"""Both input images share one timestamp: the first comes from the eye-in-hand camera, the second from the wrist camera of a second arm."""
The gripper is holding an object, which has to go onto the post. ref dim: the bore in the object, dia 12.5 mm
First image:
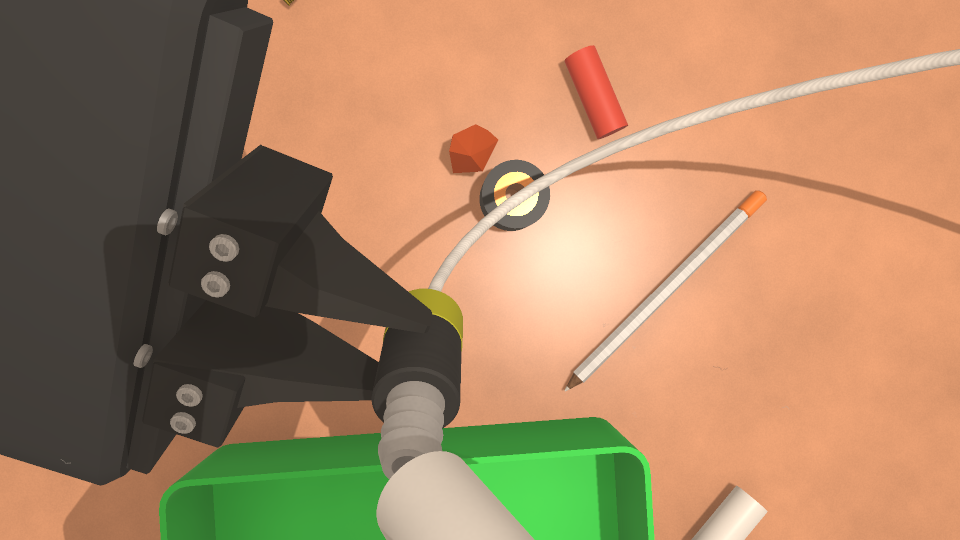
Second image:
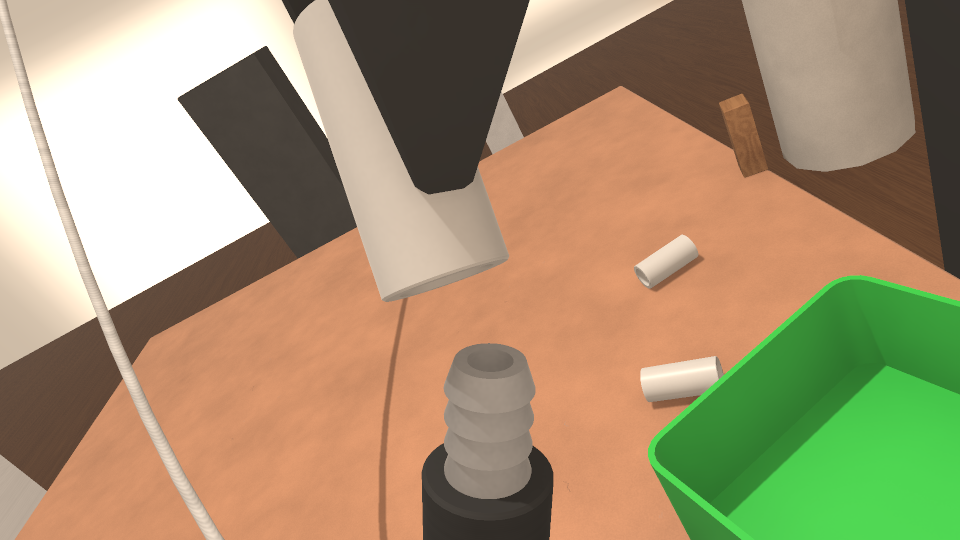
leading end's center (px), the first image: x=424, y=496
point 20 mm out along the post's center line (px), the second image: x=493, y=209

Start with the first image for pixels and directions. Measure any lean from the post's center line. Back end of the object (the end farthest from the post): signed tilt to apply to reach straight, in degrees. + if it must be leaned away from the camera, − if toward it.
14.2°
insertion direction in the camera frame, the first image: [-0.01, -0.49, 0.87]
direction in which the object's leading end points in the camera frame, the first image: [-0.51, -0.28, 0.82]
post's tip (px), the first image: x=408, y=467
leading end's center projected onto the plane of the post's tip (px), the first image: x=428, y=449
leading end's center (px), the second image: x=446, y=280
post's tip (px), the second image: x=490, y=360
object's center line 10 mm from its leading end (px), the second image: x=421, y=206
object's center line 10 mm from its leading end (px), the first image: x=453, y=535
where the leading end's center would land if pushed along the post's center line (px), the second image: x=447, y=352

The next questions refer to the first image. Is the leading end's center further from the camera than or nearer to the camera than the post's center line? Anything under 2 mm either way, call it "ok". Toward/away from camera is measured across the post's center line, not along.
nearer

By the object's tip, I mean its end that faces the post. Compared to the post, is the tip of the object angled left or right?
Left.

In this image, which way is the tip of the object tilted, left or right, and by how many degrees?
Left, 28.3 degrees
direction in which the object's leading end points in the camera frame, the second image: [0.33, 0.94, -0.07]

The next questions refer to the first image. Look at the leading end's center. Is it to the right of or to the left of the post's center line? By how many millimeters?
right, 3.3 mm

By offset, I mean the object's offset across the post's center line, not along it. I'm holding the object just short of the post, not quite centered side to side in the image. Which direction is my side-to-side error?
Rightward.
